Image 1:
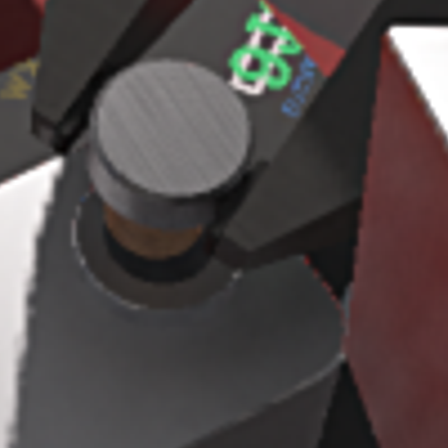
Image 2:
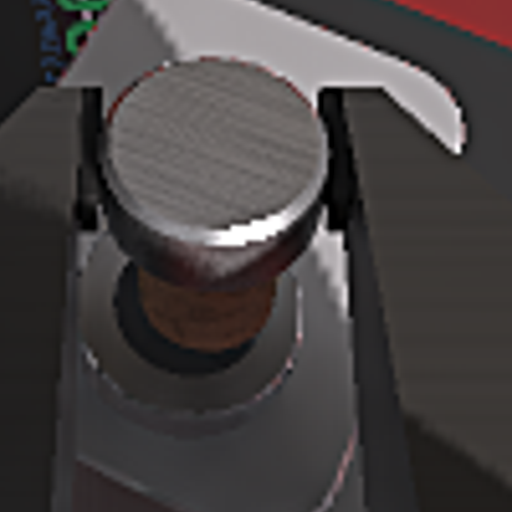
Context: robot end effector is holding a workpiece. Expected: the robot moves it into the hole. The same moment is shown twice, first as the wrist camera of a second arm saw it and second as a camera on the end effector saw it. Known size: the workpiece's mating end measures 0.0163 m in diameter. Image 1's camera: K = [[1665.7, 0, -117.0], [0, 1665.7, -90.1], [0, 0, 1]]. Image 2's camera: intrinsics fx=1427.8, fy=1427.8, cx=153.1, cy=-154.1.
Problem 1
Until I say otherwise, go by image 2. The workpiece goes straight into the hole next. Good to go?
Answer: No. Tilt the workpiece's top 6° right, pivoting on its tip. Move the workpiece 0.0017 m left. Then push it straight in.
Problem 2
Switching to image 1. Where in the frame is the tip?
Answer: (154, 211)
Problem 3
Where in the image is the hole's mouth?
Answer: (159, 234)
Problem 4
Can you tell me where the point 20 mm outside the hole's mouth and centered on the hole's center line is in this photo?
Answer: (167, 162)
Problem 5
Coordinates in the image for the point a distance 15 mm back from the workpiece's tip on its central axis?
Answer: (164, 165)
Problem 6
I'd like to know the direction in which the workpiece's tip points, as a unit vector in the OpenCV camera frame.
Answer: [0.03, 0.58, 0.81]
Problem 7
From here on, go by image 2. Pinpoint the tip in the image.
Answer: (207, 288)
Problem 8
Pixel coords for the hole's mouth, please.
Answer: (188, 303)
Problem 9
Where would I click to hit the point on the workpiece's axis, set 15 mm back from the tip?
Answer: (211, 209)
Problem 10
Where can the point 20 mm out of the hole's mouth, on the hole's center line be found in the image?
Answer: (209, 209)
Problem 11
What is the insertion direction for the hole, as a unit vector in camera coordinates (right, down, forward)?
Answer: [-0.09, 0.71, 0.70]
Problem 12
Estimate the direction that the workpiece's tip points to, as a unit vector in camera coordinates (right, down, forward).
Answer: [0.00, 0.75, 0.66]
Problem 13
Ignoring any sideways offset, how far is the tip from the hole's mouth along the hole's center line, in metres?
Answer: 0.0045 m
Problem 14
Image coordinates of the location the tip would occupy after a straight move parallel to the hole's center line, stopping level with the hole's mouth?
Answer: (202, 308)
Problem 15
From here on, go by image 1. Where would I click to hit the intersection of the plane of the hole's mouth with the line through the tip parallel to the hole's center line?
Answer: (152, 226)
